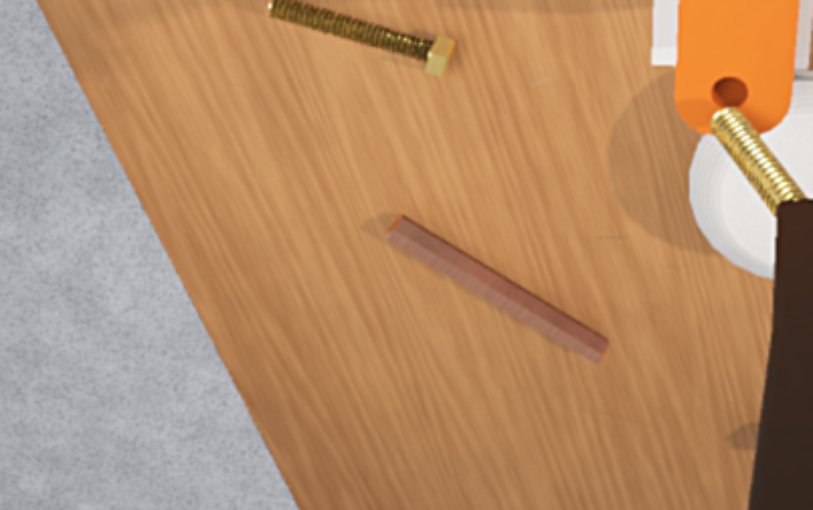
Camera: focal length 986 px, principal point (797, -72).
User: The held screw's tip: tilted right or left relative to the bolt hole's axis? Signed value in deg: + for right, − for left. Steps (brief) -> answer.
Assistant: Tip at (725, 120)
20 mm back along its center line: (779, 192)
If it were straight, that would be at (723, 191)
The difference has a component of 56.3 px right
At about 6.59 px/mm, that's 56.3 / 6.59 = 8.5 mm
Its back end leans asin(8.5 / 20) = 25° that way, so its tip points left
Answer: -25
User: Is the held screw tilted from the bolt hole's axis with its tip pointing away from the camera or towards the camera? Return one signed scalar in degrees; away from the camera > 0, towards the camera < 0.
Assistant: -5
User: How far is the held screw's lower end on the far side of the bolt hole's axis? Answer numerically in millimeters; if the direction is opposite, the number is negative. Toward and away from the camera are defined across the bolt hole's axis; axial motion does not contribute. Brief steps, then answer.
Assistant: Tip at (725, 120), bolt hole at (729, 92)
Gap along the axis ≈ 3.3 mm
Pushed straight in, it lands at (725, 110)
Its miss has a component of 17.7 px away from the camera
Scale that way ≈ 5.1 px/mm
Offset = 17.7 / 5.1 = 3.5 mm
Answer: 3.5
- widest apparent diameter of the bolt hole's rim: 37 px
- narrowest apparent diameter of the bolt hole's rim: 33 px
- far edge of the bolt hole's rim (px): (729, 109)
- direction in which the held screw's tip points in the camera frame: [-0.48, -0.40, 0.79]
